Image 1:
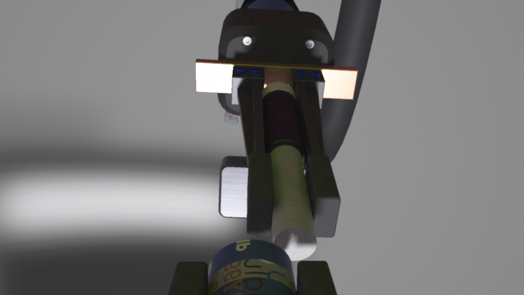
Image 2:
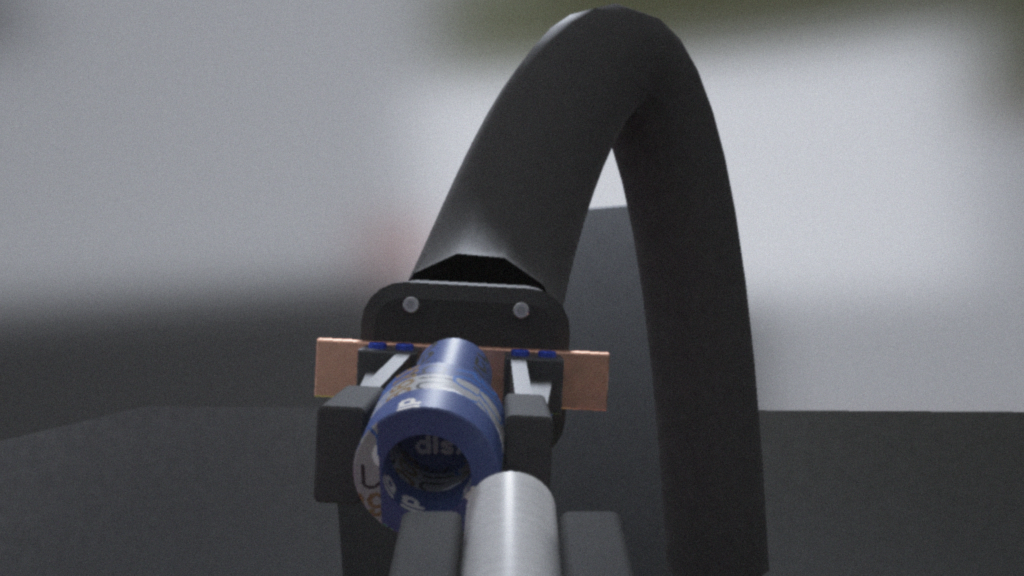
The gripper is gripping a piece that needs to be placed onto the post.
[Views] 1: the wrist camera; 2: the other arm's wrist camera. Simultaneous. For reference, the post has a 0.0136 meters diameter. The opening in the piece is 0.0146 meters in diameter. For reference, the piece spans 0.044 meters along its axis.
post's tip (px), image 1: (295, 244)
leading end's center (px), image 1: (250, 270)
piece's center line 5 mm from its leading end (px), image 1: (251, 283)
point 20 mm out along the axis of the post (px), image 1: (301, 293)
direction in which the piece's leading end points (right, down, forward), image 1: [-0.06, -0.52, 0.85]
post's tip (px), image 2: (511, 512)
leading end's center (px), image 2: (426, 475)
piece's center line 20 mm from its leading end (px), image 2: (440, 422)
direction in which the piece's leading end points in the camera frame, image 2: [-0.04, 0.30, -0.95]
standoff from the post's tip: 11.5 mm
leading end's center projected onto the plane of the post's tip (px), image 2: (419, 510)
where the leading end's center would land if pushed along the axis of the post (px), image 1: (250, 243)
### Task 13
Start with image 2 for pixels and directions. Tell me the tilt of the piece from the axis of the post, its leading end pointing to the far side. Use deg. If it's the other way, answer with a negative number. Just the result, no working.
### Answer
+2
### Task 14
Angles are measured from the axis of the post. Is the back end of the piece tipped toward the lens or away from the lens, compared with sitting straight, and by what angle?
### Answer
Toward the lens, 2°
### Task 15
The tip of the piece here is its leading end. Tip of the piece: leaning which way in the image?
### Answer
Left
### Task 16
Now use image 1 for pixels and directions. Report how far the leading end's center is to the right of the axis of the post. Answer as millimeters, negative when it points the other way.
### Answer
-13.7
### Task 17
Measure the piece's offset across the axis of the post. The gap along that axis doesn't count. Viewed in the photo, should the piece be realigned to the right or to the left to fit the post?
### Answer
Right
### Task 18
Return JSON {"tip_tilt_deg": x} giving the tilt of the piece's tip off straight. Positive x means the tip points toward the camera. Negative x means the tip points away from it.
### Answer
{"tip_tilt_deg": 2}
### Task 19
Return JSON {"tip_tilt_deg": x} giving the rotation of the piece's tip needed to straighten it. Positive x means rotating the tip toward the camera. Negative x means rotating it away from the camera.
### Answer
{"tip_tilt_deg": -2}
